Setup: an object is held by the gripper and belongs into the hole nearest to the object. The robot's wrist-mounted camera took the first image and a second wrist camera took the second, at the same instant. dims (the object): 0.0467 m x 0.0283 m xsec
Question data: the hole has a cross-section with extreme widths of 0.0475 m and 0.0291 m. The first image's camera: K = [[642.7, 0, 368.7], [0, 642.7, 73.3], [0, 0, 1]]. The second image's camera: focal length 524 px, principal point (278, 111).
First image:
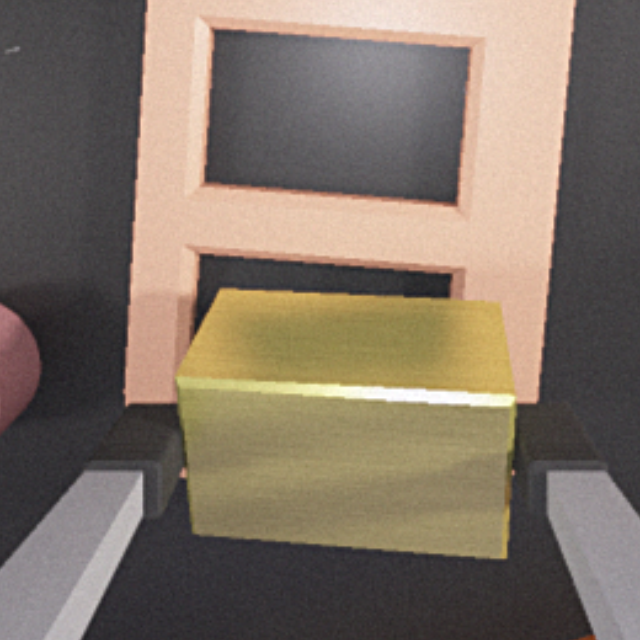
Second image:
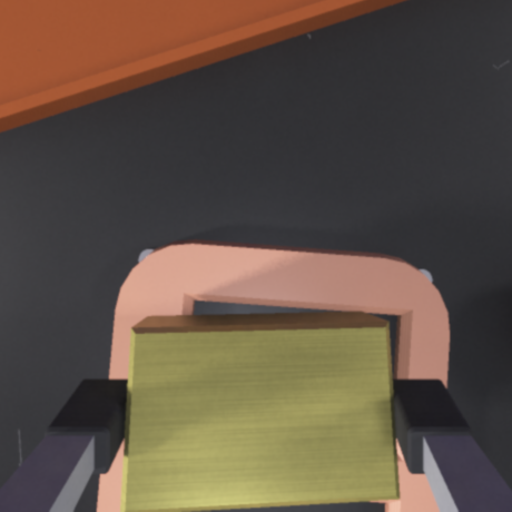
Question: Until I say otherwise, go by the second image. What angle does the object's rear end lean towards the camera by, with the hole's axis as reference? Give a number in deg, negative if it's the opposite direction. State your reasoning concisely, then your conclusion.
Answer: Leading end at (256, 384)
20 mm back along its center line: (262, 409)
If it were straight, that would be at (254, 437)
The difference has a component of 25.8 px nearer to the camera
At about 5.86 px/mm, that's 25.8 / 5.86 = 4.4 mm
Its rear end leans asin(4.4 / 20) = 13° that way, so its leading end points further from the camera
Final answer: 13

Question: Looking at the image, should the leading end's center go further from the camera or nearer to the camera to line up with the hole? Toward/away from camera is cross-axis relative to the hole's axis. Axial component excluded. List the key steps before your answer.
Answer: The second image: leading end at (256, 384), hole at (293, 376)
The first image: leading end at (359, 362), hole at (316, 345)
Let g be the gap along the axis, d the offset away from the second image's camera, and s the offset to the right in the second image
s ≈ -7.9 mm
In the second image it looks 0.6 mm out along the axis: 0.41 g + 0.91 d + 0.07 s = 0.6
In the first image it looks 1.3 mm out along the axis: 0.44 g - 0.87 d + 0.21 s = 1.3
Solving: g = 4.9 mm, d = -0.9 mm
Final answer: further

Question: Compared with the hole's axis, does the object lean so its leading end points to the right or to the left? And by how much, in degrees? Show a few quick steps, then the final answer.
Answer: Leading end at (256, 384)
20 mm back along its center line: (262, 409)
If it were straight, that would be at (254, 437)
The difference has a component of 9.2 px to the right
At about 5.7 px/mm, that's 9.2 / 5.7 = 1.6 mm
Its rear end leans asin(1.6 / 20) = 5° that way, so its leading end points to the left
Final answer: left, 5°

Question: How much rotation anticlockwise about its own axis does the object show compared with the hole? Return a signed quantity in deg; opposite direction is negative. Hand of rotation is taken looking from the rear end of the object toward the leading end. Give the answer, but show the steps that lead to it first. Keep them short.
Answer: Across its leading end, its midline runs from (149, 387) to (360, 380)
Matched to the hole, that would run from (150, 378) to (360, 389)
So it's rolled about 4° anticlockwise
Final answer: 4
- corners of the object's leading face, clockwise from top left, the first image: (228, 290), (493, 302), (487, 432), (238, 417)
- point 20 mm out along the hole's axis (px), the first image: (303, 408)
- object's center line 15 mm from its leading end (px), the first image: (349, 432)
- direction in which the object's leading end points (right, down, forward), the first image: [0.09, -0.27, 0.96]
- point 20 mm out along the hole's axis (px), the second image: (297, 426)
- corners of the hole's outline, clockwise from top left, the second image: (191, 302), (403, 318), (394, 451), (180, 436)
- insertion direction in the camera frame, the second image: [-0.02, 0.05, 1.00]
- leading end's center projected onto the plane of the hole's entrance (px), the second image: (257, 373)
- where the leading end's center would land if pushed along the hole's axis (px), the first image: (360, 349)
